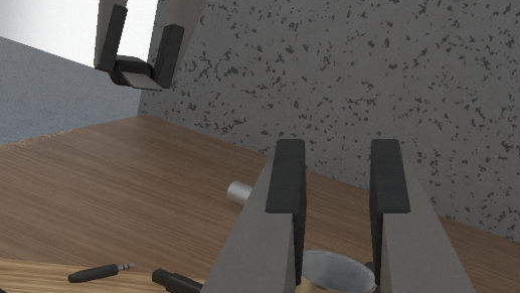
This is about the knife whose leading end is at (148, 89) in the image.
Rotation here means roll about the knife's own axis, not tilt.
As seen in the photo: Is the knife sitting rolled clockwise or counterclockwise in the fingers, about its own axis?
counterclockwise
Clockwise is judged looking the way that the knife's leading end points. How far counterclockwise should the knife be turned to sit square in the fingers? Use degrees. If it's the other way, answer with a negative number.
10.2
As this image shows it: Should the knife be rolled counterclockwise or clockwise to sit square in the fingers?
clockwise
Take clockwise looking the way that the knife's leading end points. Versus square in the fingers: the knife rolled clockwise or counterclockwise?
clockwise
